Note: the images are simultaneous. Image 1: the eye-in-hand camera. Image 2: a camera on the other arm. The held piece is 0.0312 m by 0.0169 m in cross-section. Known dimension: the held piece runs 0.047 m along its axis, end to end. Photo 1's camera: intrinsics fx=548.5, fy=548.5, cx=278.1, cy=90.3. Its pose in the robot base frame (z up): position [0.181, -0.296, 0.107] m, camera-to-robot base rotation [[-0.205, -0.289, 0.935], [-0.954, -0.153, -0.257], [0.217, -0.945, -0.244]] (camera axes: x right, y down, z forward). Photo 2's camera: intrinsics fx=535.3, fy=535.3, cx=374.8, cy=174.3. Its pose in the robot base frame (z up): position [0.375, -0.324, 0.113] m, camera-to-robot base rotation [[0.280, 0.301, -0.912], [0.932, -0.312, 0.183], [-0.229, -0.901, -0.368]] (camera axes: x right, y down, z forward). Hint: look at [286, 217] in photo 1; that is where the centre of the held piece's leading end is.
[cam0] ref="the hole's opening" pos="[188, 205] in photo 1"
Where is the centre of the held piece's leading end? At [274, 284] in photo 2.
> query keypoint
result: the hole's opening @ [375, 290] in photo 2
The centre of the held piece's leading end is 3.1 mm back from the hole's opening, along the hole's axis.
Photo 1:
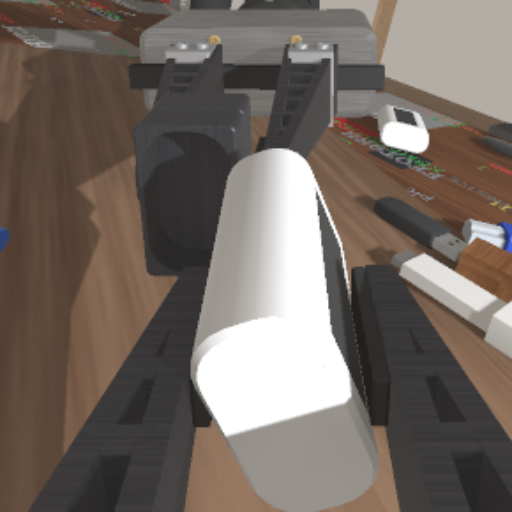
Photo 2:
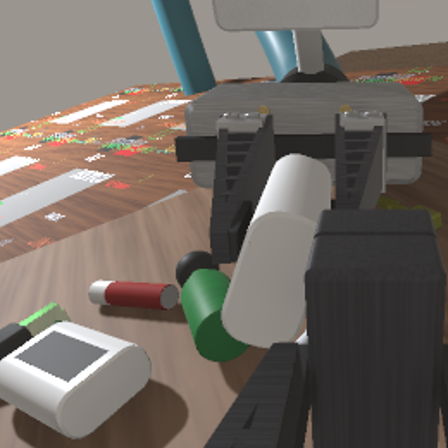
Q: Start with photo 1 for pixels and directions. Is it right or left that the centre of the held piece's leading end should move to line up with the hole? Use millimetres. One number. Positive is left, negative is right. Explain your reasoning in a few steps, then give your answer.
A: Leading end at [286, 217], hole at [188, 205]
Gap along the axis ≈ 3.1 mm
Pushed straight in, it lands at [287, 209]
Its miss has a component of 95.5 px right
Scale that way ≈ 4.82 px/mm
Offset = 95.5 / 4.82 = 19.8 mm
So: 19.8
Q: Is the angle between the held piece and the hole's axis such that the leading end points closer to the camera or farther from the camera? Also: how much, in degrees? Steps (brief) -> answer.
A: If it were straight, the held piece would be seen about 30° from end-on
It's seen about 32° from end-on
Its back end leans 32 - 30 = 2° farther from the camera, so its leading end points closer to the camera
So: closer, 2 degrees
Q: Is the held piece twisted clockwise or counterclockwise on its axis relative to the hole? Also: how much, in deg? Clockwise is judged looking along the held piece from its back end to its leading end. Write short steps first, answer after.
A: Across its leading end, its midline runs from [251, 228] to [321, 205]
Matched to the hole, that would run from [248, 217] to [324, 216]
So it's rolled about 20° counterclockwise
So: counterclockwise, 20 degrees
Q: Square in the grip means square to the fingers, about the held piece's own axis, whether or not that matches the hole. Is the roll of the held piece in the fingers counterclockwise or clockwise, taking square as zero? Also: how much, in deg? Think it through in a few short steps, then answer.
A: Across its leading end, its midline runs from [251, 228] to [321, 205]
Square in the fingers, that would run from [248, 217] to [324, 216]
So it's rolled about 20° counterclockwise
So: counterclockwise, 20 degrees
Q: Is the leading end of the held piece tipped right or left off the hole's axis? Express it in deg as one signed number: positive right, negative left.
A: -4
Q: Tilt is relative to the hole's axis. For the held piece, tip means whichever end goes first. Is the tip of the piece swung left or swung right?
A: It's swung left.
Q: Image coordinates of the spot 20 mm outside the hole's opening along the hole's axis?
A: [161, 260]
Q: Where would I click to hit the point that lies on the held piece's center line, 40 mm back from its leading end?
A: [287, 381]
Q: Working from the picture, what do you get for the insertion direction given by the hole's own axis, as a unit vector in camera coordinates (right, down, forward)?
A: [0.08, -0.28, 0.96]
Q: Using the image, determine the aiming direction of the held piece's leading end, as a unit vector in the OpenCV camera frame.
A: [0.01, -0.32, 0.95]
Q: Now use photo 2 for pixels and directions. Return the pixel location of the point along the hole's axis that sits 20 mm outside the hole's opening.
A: [375, 245]
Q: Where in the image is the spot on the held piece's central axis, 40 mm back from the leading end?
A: [290, 214]
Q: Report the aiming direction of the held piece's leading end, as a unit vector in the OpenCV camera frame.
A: [0.07, 0.29, -0.96]
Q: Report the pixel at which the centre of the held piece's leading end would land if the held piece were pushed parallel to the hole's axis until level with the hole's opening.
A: [271, 292]
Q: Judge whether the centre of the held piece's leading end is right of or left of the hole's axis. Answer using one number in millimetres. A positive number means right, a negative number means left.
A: -20.2
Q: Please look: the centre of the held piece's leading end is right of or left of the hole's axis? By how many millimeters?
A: left, 20.2 mm
